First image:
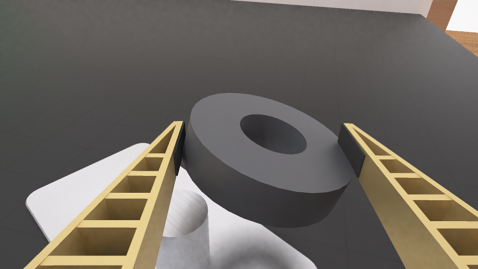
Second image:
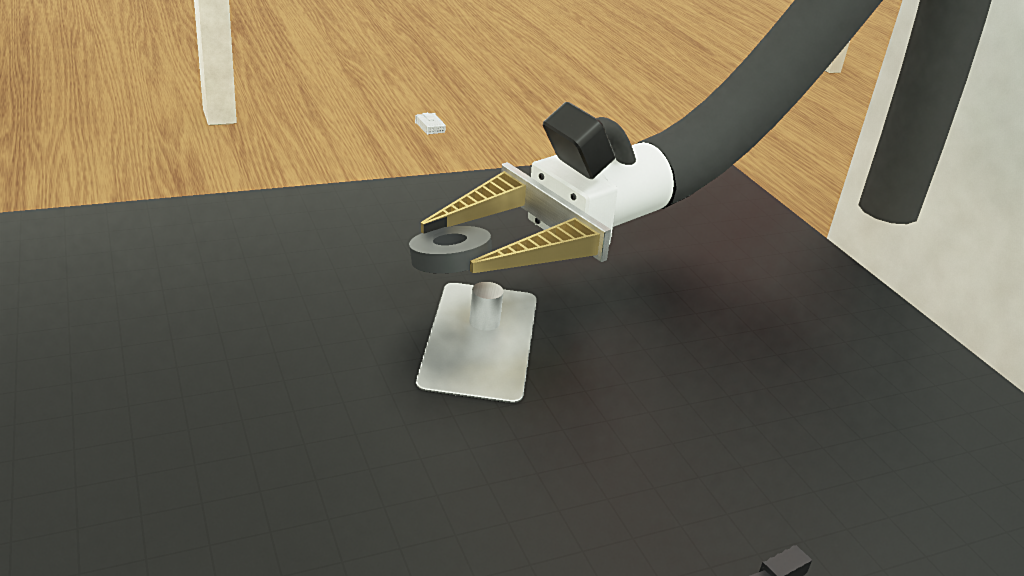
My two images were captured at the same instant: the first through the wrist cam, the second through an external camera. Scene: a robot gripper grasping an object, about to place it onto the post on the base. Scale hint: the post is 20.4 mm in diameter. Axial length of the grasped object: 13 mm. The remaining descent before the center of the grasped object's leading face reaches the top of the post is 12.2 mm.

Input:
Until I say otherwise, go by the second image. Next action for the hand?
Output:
Tilt the object's upper end 11° right and 10° to the near side, pivoting on its bottom. Move the object 24.8 mm right and 15.5 mm to the near side. Then guide it straight on.
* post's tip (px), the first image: (177, 211)
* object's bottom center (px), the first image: (260, 164)
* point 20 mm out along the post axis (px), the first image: (171, 164)
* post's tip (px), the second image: (487, 290)
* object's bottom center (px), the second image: (452, 258)
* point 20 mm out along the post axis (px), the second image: (490, 263)
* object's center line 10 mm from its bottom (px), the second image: (450, 244)
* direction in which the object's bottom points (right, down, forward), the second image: [0.09, 0.92, 0.38]
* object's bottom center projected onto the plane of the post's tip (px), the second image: (451, 274)
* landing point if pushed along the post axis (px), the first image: (257, 190)
